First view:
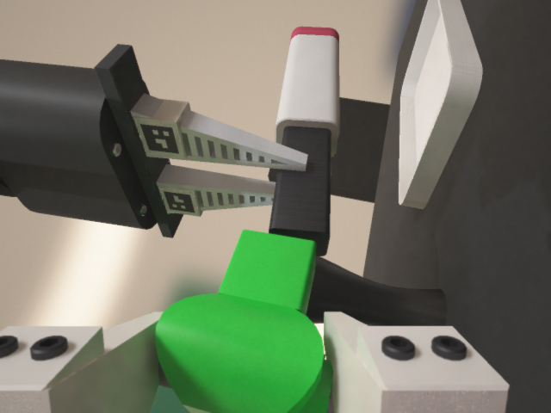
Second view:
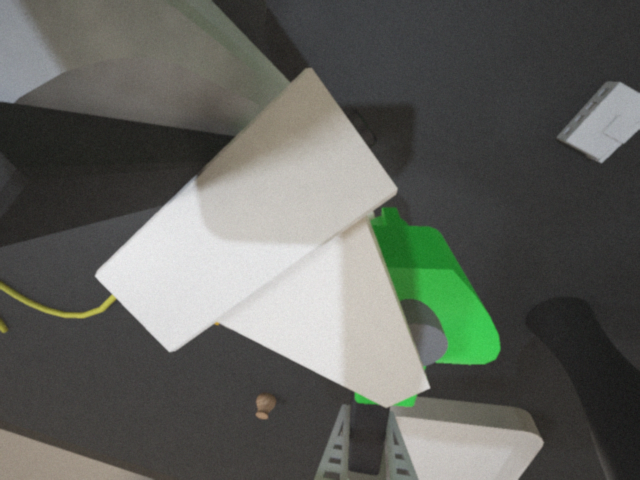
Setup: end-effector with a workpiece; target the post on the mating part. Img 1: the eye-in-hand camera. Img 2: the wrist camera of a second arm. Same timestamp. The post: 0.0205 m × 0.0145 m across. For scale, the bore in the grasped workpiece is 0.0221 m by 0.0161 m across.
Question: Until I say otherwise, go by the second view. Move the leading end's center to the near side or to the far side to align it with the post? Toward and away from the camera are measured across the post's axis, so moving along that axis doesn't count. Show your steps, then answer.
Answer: The second view: leading end at x=380, y=369, post at x=373, y=360
The first view: leading end at x=279, y=251, post at x=298, y=242
Let g be the gap along the axis, d the offset away from the second view's camera, and s the offset to the right in the second view
s ≈ 3.2 mm
In the second view it looks -2.4 mm out along the axis: 0.69 g + 0.72 d - 0.01 s = -2.4
In the first view it looks -6.1 mm across the axis (right is positive): 0.99 d - 0.15 s = -6.1
Solving: g = 2.5 mm, d = -5.7 mm
=> Far side

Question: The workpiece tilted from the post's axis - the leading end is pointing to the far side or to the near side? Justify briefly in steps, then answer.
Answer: If it were straight, the workpiece would be seen about 42° from end-on
It's seen about 35° from end-on
Its back end leans 42 - 35 = 7° to the near side, so its leading end points to the far side
=> Far side

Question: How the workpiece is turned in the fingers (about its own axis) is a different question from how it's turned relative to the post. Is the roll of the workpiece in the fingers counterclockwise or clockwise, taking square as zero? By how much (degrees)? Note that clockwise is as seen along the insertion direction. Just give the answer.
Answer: 3 degrees counterclockwise

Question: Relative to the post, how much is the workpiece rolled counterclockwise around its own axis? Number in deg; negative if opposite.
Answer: 3

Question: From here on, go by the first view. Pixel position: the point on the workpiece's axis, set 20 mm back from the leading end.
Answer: x=264, y=303

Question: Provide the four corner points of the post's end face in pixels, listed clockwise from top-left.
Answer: x=268, y=227, x=330, y=232, x=326, y=257, x=268, y=251

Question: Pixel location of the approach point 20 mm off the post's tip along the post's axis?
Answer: x=294, y=296

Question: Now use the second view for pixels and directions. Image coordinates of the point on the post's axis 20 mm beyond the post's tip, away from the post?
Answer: x=377, y=318

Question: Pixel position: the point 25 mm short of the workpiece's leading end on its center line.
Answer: x=388, y=320

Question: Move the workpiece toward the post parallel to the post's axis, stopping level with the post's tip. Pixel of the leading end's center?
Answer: x=380, y=374

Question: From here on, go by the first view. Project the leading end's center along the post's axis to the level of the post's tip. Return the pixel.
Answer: x=280, y=245

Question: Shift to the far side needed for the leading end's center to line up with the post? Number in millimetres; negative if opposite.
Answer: -2.5

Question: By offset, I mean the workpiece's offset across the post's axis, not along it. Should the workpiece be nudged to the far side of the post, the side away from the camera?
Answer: No
